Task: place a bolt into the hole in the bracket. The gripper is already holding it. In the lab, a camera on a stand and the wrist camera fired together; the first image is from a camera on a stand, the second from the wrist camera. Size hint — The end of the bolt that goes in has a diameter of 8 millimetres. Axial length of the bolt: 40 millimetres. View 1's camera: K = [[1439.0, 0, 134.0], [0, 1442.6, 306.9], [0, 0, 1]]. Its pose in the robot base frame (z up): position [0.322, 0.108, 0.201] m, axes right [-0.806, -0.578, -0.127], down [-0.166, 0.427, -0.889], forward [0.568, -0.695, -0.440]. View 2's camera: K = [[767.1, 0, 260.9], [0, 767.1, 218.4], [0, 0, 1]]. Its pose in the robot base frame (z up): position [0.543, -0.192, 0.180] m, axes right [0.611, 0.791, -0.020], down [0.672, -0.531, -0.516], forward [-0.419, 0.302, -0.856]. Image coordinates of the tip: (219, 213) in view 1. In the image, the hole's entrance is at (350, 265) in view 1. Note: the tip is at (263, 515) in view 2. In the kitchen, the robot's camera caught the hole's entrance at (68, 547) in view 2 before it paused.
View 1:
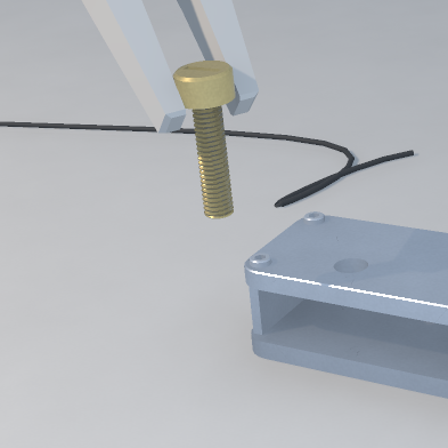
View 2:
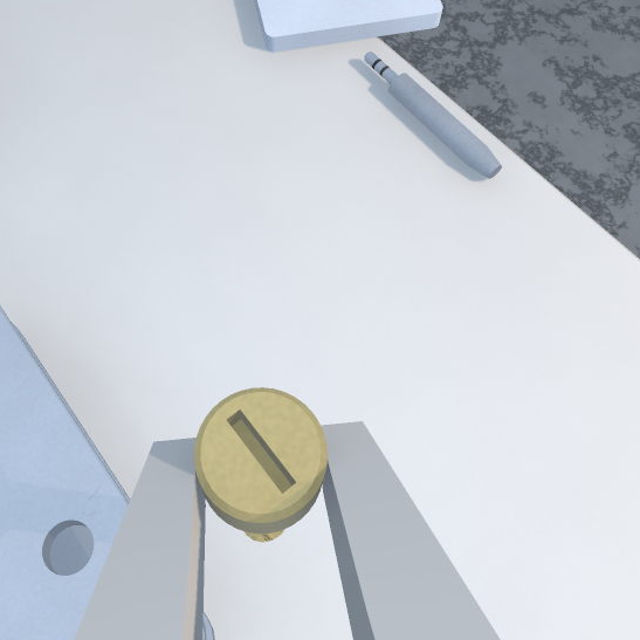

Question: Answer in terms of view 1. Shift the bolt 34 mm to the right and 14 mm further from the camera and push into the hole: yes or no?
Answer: Yes. It's already straight, so go ahead.
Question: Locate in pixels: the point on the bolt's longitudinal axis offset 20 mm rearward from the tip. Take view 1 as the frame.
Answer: (210, 142)
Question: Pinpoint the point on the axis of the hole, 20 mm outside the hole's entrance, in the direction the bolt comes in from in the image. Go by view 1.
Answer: (346, 199)
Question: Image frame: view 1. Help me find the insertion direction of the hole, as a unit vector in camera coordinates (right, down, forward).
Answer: [0.13, 0.89, 0.44]
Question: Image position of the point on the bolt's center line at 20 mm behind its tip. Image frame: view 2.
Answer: (262, 488)
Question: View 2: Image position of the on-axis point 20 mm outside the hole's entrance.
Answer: (39, 529)
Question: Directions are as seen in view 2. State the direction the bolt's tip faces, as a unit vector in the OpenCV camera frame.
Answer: [0.01, 0.52, 0.86]
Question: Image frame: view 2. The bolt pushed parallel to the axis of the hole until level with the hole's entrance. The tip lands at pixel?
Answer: (265, 540)
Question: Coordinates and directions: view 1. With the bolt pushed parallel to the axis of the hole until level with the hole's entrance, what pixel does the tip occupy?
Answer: (228, 298)
